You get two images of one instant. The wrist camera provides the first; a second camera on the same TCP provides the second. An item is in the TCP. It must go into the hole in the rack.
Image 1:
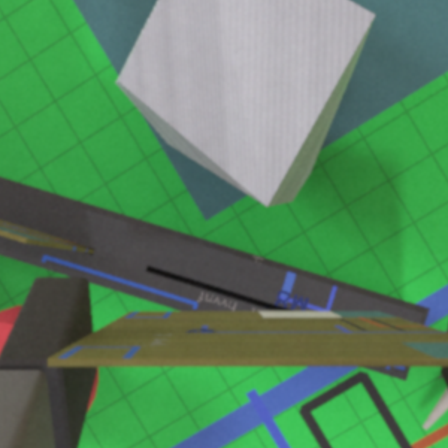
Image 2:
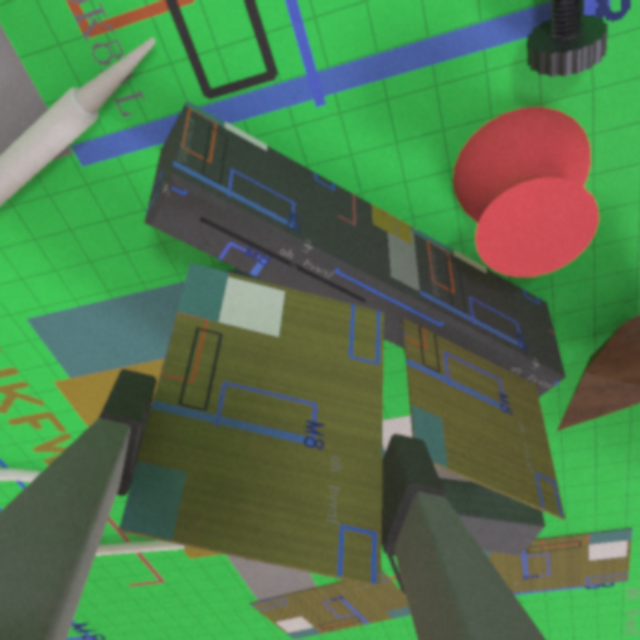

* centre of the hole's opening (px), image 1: (256, 302)
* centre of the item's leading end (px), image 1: (254, 313)
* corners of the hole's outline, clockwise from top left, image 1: (150, 266), (365, 332), (363, 338), (148, 272)
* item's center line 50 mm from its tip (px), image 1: (269, 333)
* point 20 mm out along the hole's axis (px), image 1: (254, 304)
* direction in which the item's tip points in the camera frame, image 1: [0.00, -0.09, 1.00]
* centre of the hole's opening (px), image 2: (286, 262)
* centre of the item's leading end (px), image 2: (288, 288)
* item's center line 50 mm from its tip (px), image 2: (269, 426)
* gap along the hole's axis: 0.0136 m
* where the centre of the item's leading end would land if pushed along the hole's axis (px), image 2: (289, 256)
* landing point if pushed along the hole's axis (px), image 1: (255, 310)
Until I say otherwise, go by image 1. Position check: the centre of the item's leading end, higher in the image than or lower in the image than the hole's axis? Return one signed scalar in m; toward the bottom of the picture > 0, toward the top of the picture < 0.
0.0020
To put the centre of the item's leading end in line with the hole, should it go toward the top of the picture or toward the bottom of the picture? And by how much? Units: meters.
up, 0.0020 m
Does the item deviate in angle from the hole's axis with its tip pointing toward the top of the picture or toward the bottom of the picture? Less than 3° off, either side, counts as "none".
none
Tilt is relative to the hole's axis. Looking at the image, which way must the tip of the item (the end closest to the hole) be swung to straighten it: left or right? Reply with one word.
right
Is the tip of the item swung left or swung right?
It's swung left.
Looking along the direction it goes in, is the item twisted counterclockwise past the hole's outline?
Yes.
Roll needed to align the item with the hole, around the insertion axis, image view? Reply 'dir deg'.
cw 17
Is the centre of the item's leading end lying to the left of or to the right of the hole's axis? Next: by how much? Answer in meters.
left, 0.0002 m
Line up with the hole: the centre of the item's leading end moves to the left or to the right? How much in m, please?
right, 0.0002 m
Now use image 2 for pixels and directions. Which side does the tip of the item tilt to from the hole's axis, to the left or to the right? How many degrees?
right, 3°
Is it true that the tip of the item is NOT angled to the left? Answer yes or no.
yes
